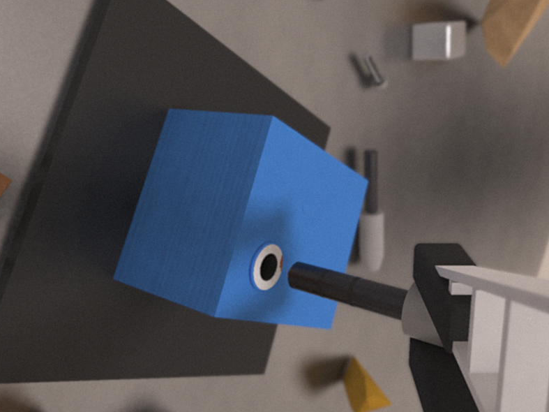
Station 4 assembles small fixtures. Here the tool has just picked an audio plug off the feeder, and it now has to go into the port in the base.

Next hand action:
It's lined up and straight, so push it straight in.

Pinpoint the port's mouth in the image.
x=268, y=267

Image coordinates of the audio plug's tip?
x=293, y=274

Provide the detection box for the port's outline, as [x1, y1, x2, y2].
[259, 253, 277, 281]

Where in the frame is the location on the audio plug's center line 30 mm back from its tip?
x=413, y=307

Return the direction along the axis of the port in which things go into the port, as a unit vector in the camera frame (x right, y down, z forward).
[-0.82, -0.12, 0.55]

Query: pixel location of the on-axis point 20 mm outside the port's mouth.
x=339, y=286

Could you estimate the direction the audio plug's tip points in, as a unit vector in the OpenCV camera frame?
[-0.82, -0.13, 0.55]

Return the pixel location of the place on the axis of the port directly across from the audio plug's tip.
x=293, y=273

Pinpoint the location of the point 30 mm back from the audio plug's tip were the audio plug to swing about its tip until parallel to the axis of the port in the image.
x=413, y=307

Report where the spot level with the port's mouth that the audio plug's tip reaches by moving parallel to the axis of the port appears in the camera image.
x=268, y=267
